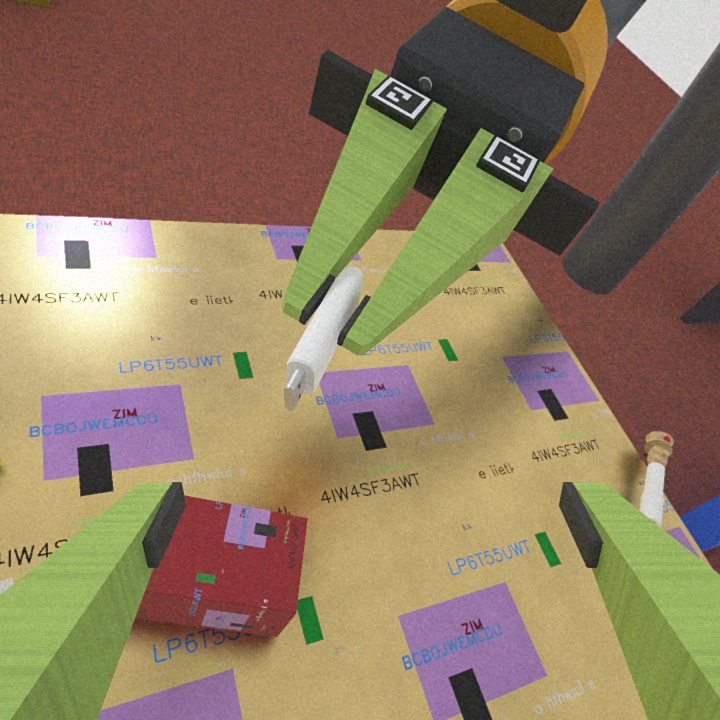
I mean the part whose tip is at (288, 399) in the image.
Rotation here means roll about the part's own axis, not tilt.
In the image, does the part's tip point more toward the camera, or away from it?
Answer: toward
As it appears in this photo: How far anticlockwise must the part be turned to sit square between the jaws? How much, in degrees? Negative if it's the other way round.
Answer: -14
